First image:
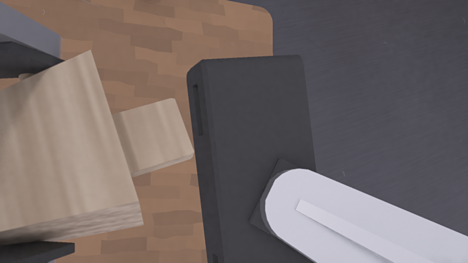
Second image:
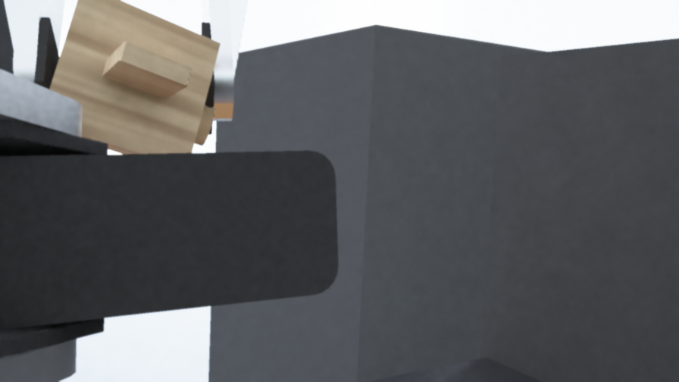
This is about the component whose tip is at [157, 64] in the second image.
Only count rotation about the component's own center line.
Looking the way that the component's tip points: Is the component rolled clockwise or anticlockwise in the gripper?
Anticlockwise
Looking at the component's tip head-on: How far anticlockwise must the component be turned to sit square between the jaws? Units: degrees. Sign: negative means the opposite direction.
+17
